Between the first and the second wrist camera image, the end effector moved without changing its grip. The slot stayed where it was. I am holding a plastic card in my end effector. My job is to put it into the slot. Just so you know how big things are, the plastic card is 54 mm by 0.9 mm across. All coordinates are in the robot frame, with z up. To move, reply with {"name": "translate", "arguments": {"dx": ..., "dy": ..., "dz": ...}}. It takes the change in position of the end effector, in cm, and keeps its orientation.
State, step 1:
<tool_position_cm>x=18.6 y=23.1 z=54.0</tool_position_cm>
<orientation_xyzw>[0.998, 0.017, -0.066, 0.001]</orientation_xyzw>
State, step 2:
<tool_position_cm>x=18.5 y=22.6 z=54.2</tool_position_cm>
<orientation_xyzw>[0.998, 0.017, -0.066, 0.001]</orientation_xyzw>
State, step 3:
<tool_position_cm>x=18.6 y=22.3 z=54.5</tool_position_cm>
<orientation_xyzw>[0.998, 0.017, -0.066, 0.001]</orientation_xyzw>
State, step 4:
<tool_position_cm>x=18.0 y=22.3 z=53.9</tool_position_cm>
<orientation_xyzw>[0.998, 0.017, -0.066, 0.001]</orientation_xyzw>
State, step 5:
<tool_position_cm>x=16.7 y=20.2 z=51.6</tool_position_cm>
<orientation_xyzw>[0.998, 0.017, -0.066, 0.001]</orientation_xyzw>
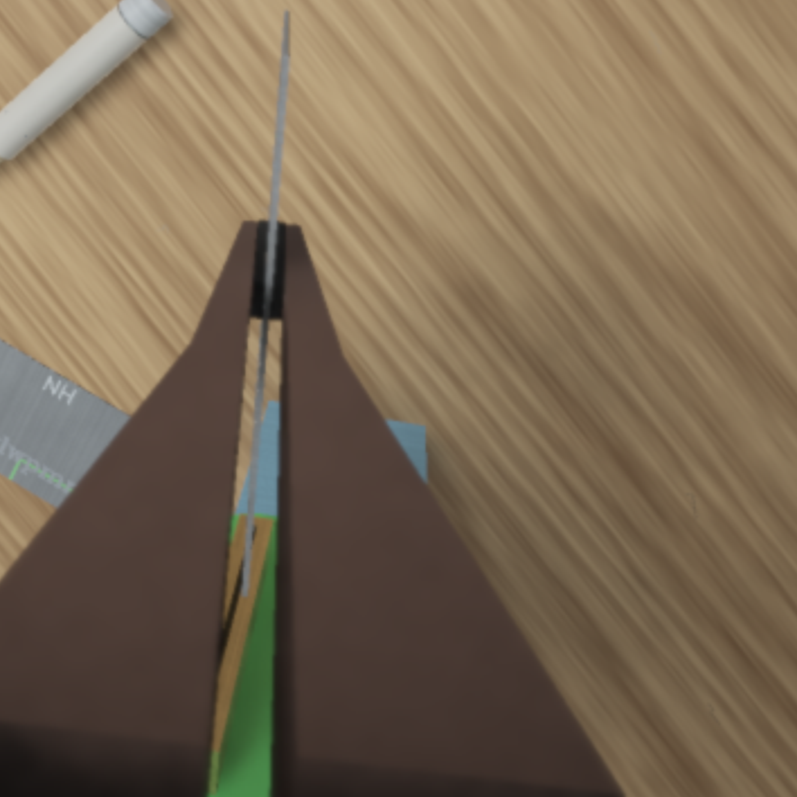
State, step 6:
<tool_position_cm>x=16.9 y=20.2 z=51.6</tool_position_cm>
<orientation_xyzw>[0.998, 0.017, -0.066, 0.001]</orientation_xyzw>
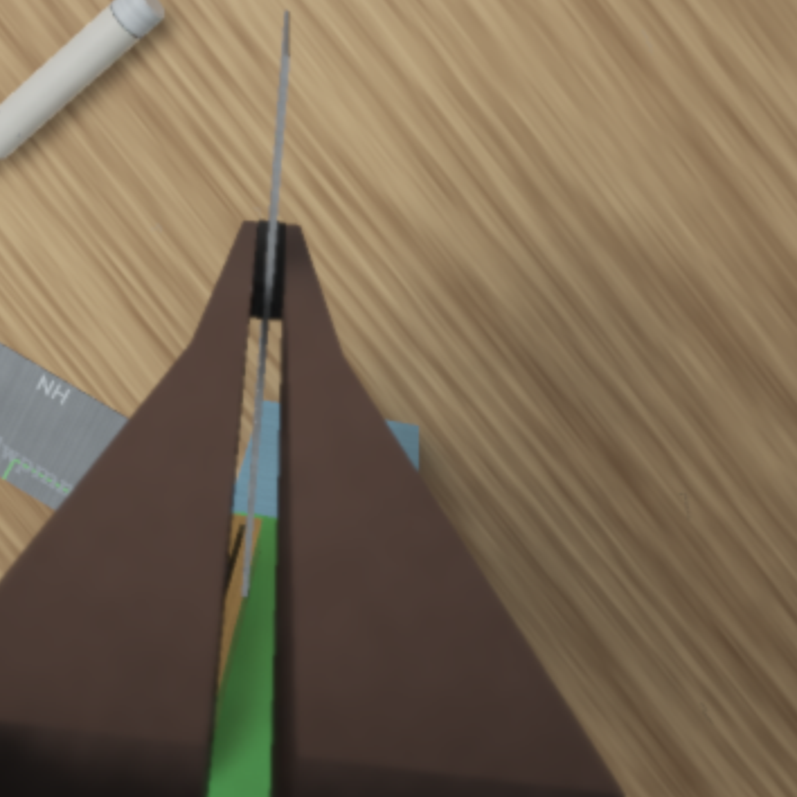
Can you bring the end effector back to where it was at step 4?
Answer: {"name": "translate", "arguments": {"dx": 1.1, "dy": 2.1, "dz": 2.3}}
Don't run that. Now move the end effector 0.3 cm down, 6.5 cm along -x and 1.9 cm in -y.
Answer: {"name": "translate", "arguments": {"dx": -6.5, "dy": -1.9, "dz": -0.3}}
